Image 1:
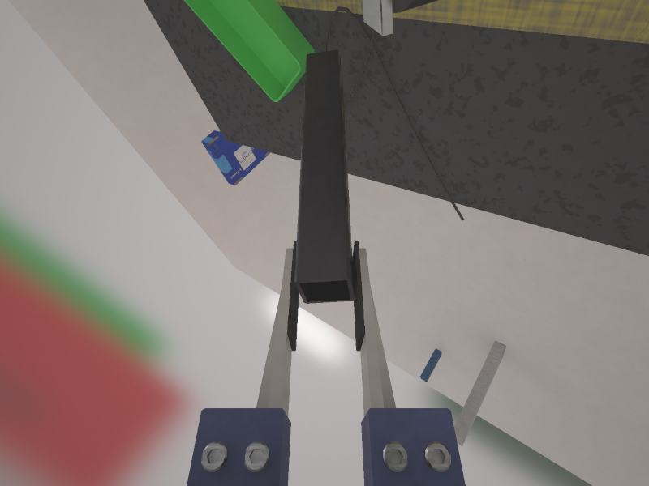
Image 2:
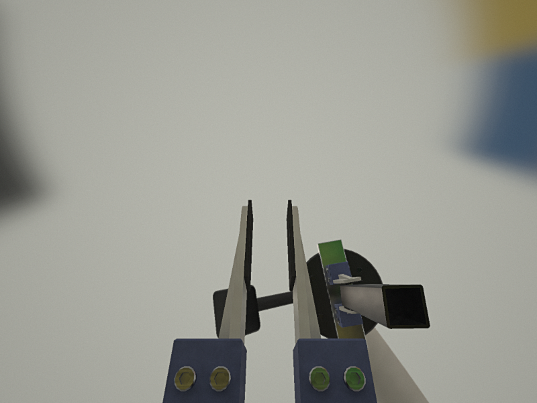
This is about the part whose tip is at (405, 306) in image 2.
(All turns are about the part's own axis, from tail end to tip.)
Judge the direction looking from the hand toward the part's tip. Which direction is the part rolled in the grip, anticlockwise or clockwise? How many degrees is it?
8° anticlockwise
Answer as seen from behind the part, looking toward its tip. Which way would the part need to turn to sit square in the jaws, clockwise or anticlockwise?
clockwise
